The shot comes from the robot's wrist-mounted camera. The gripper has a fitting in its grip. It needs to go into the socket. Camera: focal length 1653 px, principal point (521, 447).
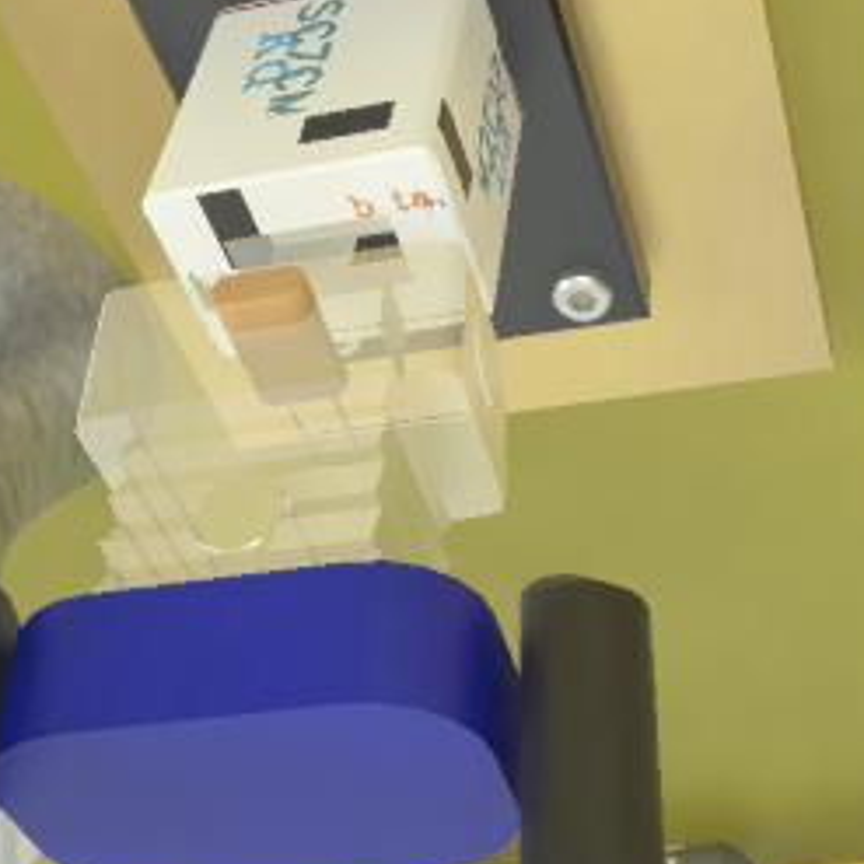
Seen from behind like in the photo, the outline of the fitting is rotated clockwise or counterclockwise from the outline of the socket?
clockwise
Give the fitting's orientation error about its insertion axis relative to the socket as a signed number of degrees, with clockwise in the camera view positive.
4°
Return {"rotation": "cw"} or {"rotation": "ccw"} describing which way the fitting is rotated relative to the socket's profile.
{"rotation": "cw"}
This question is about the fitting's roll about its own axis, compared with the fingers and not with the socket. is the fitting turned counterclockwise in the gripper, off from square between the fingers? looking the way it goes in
yes
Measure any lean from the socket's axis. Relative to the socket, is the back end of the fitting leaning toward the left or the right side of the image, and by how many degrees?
Toward the right side, 6 degrees
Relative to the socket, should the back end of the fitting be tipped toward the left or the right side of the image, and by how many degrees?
Toward the left side, 6 degrees
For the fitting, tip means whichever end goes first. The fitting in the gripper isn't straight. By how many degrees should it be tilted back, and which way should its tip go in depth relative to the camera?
3°, tip away from the camera
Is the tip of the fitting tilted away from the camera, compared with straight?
No
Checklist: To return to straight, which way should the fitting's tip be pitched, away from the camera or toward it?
The tip should be pitched 3° away from the camera.
